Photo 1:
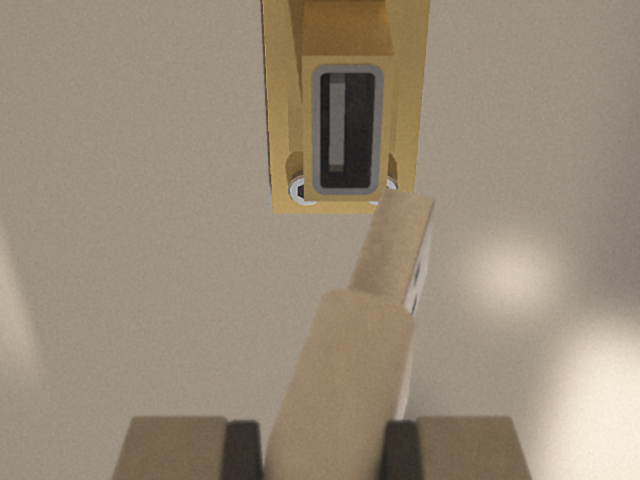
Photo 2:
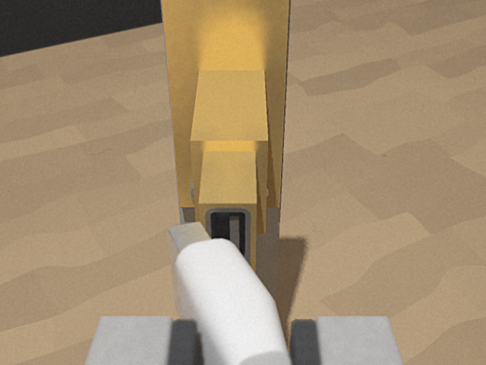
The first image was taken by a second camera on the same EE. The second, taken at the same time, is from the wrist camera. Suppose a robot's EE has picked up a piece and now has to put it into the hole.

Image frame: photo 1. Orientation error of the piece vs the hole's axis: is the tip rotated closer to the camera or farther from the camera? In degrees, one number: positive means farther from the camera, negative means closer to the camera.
-15.9

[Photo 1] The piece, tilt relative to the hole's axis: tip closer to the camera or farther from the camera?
Closer

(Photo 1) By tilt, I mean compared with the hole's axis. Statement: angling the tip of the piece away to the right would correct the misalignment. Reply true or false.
false

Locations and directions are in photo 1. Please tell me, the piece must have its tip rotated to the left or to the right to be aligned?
To the left.

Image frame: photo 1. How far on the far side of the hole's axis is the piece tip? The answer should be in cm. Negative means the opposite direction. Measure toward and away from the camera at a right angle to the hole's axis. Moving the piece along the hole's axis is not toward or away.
0.55

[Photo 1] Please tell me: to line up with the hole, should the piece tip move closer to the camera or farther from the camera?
Closer
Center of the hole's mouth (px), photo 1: [346, 133]
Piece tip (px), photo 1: [406, 232]
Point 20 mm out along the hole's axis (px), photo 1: [353, 267]
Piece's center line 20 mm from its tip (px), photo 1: [340, 438]
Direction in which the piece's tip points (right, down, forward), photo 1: [0.31, -0.79, 0.53]
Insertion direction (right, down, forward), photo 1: [0.00, -0.61, 0.79]
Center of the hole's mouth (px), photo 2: [228, 243]
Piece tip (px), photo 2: [187, 264]
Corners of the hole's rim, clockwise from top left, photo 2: [210, 212], [245, 212], [245, 273], [212, 273]
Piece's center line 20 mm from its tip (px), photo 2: [230, 350]
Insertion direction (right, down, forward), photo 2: [0.00, -0.61, 0.79]
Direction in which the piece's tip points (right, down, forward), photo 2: [-0.31, -0.32, 0.90]
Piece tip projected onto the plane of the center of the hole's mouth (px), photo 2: [191, 219]
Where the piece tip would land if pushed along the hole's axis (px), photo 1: [398, 176]
